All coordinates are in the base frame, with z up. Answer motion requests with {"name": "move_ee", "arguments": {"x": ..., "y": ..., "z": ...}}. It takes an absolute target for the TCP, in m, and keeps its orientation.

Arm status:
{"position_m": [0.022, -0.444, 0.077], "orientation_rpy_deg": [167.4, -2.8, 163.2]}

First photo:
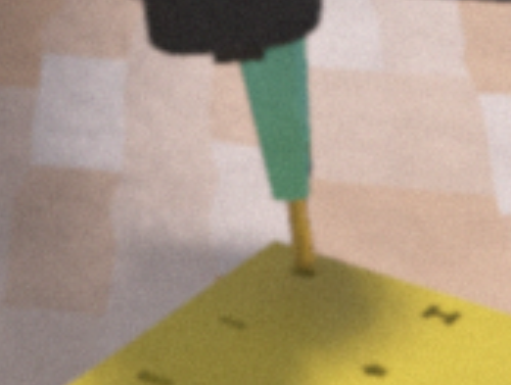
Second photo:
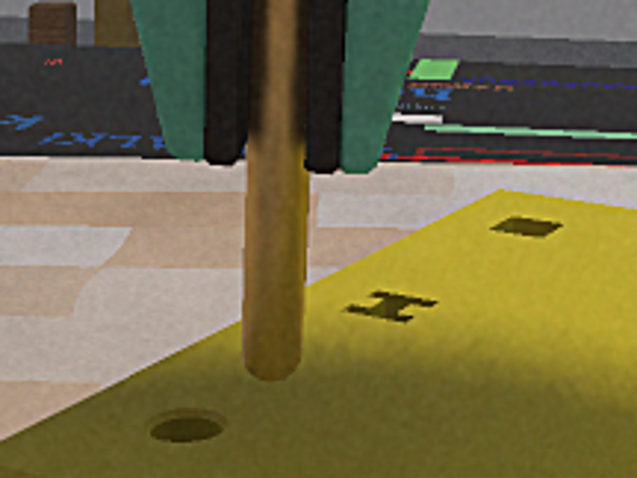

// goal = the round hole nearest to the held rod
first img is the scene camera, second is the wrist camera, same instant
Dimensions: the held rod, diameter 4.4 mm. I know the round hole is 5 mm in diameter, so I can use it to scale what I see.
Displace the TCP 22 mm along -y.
{"name": "move_ee", "arguments": {"x": 0.022, "y": -0.466, "z": 0.077}}
